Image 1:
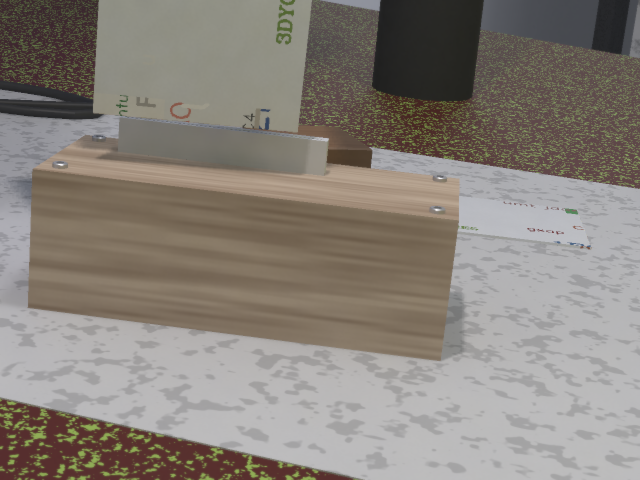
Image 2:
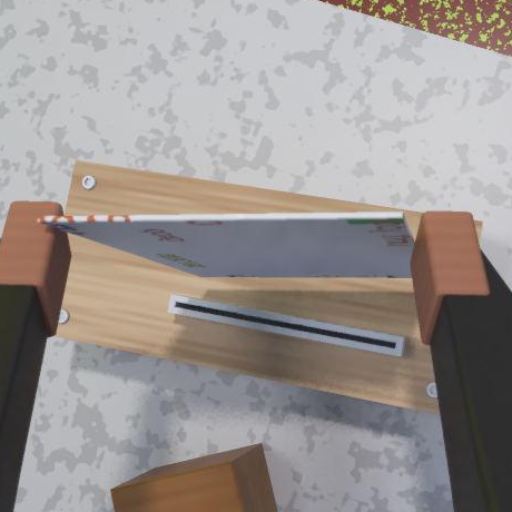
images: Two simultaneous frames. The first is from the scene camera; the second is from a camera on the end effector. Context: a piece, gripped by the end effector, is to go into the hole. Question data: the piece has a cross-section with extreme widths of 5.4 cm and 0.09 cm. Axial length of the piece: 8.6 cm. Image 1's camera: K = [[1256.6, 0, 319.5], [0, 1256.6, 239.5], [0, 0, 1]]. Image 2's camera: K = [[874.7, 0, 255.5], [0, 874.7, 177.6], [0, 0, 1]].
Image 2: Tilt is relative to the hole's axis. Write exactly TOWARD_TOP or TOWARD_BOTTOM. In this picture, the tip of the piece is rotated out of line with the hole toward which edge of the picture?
TOWARD_BOTTOM
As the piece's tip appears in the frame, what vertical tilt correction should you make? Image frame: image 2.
Tip tilted up
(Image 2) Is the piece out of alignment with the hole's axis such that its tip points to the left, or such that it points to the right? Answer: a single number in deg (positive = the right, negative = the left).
1
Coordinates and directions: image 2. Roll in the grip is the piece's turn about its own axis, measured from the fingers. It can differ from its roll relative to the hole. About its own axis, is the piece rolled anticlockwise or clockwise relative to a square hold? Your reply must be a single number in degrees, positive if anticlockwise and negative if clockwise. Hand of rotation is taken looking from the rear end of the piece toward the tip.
0
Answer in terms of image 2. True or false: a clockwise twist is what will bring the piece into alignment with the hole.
True
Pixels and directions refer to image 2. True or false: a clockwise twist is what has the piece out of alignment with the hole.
False
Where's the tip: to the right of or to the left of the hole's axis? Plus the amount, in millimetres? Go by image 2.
8 mm right
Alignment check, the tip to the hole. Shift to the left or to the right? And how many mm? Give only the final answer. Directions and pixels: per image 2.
8 mm left
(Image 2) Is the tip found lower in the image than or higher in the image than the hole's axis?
higher
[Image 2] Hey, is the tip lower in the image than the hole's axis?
no
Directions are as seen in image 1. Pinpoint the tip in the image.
(195, 122)
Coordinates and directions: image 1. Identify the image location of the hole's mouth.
(224, 127)
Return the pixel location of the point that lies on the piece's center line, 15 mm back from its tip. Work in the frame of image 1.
(200, 66)
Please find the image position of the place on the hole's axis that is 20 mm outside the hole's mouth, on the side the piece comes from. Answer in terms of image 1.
(229, 55)
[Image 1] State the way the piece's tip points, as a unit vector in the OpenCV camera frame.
[-0.11, 0.94, 0.32]
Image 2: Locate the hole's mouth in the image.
(281, 324)
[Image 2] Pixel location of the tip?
(311, 275)
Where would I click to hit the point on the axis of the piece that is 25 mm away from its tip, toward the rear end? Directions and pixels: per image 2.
(291, 264)
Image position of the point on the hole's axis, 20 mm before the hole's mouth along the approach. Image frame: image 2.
(264, 324)
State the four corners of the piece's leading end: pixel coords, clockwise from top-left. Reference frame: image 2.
(207, 273), (421, 274), (421, 278), (206, 277)
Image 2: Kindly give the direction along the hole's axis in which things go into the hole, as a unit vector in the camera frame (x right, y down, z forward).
[0.22, 0.16, 0.96]
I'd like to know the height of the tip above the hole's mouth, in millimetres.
3
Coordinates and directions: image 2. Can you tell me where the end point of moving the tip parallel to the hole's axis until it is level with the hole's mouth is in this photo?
(313, 276)
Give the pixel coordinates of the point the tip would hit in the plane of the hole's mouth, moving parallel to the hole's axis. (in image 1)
(195, 134)
